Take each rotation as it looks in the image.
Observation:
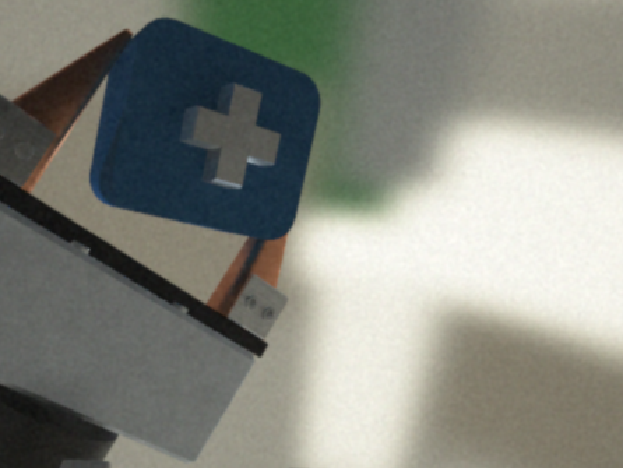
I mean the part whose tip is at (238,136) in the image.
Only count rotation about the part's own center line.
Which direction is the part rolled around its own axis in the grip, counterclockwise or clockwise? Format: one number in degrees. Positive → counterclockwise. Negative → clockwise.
21
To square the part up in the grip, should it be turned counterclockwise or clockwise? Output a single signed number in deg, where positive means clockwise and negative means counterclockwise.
21
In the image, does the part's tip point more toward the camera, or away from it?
toward
